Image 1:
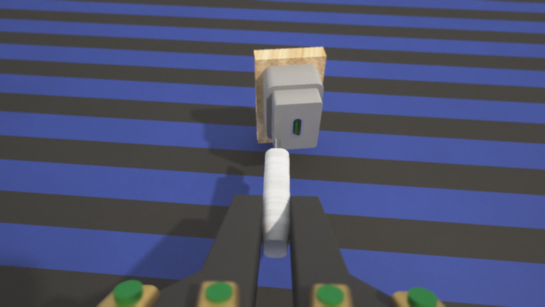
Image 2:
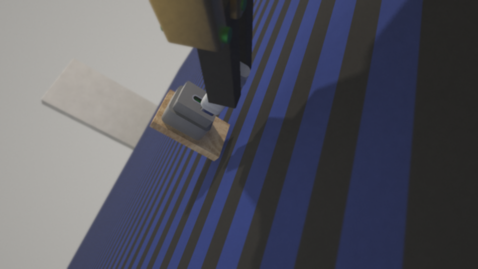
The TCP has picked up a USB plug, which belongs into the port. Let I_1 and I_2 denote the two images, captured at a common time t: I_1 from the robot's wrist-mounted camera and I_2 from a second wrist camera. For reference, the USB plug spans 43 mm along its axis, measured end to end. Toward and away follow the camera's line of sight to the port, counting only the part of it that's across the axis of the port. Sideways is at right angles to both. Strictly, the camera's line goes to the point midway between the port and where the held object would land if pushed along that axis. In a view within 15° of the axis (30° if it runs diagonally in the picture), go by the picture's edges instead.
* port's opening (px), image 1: [296, 127]
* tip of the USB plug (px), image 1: [277, 146]
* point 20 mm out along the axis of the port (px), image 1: [306, 169]
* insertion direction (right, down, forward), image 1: [-0.11, -0.73, 0.67]
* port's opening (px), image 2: [200, 101]
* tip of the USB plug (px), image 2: [206, 111]
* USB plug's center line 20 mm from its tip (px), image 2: [220, 94]
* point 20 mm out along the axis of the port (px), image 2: [217, 81]
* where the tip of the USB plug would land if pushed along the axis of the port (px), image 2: [203, 115]
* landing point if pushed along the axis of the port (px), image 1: [276, 138]
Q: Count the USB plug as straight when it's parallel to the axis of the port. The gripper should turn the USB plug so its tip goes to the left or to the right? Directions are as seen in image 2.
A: So the tip goes to the left.
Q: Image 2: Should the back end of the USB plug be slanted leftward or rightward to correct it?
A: It should be slanted rightward.
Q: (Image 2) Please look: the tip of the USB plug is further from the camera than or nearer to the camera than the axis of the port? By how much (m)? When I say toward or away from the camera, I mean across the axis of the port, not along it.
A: nearer, 0.0063 m
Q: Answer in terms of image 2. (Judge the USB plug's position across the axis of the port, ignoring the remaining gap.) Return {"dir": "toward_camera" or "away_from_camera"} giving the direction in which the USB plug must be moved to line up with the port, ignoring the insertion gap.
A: {"dir": "away_from_camera"}
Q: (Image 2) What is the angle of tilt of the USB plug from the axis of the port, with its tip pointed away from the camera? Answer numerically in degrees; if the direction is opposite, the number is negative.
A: 8
